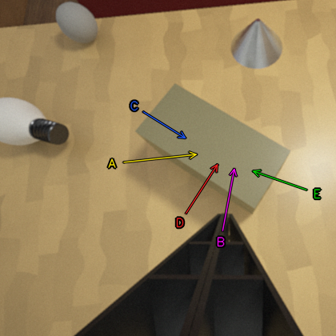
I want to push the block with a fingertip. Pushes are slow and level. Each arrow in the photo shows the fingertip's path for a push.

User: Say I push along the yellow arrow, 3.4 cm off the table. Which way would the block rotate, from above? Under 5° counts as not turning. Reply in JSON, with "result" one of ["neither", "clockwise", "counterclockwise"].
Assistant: {"result": "clockwise"}
